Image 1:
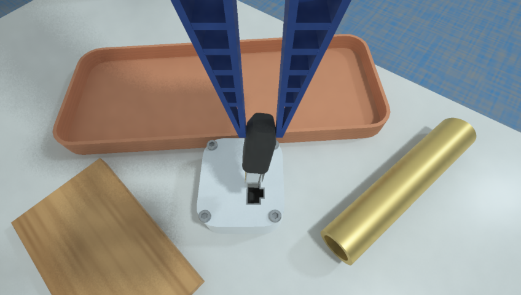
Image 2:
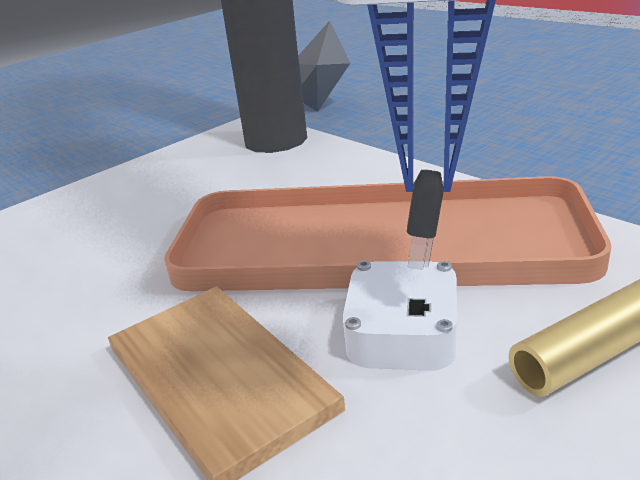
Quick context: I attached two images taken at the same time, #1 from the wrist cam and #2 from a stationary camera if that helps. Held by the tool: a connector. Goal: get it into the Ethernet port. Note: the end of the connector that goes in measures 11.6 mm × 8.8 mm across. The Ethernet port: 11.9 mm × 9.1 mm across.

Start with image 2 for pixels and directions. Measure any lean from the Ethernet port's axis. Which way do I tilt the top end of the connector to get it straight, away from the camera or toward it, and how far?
Toward the camera, 9.6 degrees
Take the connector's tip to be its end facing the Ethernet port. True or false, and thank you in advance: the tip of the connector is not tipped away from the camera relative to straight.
True
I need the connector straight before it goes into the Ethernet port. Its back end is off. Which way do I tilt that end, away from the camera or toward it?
Toward the camera.
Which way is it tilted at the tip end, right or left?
left
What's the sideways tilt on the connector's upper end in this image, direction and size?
Right, 10.0°
